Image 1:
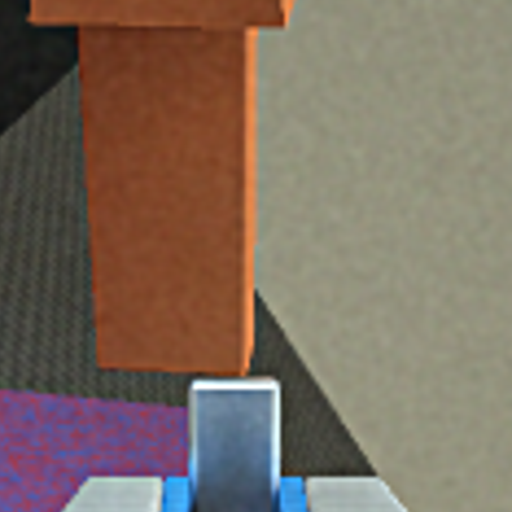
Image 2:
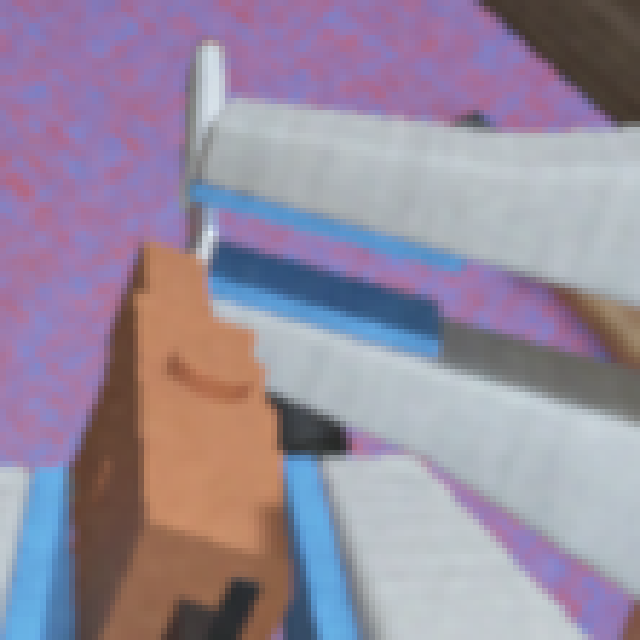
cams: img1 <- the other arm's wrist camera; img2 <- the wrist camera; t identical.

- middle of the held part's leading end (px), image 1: [177, 356]
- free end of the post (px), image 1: [234, 379]
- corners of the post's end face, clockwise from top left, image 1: [194, 377], [274, 377], [274, 382], [193, 382]
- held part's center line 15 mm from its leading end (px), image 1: [172, 155]
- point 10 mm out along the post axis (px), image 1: [234, 243]
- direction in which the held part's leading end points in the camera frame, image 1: [0.00, 0.86, 0.52]
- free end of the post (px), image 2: [200, 265]
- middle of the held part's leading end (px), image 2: [153, 300]
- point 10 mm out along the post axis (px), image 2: [199, 298]
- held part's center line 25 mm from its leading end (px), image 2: [161, 403]
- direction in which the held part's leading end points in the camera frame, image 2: [-0.02, -0.37, 0.93]
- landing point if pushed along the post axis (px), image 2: [154, 299]
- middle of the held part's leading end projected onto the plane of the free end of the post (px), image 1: [177, 360]

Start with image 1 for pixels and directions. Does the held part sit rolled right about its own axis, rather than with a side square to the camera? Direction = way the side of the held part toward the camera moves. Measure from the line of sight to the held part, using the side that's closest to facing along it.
no

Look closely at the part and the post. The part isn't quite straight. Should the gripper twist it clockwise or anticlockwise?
anticlockwise

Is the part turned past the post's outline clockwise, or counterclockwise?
clockwise

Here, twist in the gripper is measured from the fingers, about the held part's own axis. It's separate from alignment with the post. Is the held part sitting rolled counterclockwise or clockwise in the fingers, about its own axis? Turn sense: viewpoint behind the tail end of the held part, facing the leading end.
clockwise

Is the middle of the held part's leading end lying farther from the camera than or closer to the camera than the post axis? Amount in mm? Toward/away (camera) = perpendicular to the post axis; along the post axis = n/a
3.4 mm farther

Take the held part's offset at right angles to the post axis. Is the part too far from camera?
Yes

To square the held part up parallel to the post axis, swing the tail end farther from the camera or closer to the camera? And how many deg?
3° farther

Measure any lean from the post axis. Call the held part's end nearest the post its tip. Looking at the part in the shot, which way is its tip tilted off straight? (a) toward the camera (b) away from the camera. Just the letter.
b

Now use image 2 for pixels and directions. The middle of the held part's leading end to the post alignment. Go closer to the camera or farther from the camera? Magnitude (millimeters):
3.5 mm closer

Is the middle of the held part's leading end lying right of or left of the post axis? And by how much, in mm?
4.0 mm left
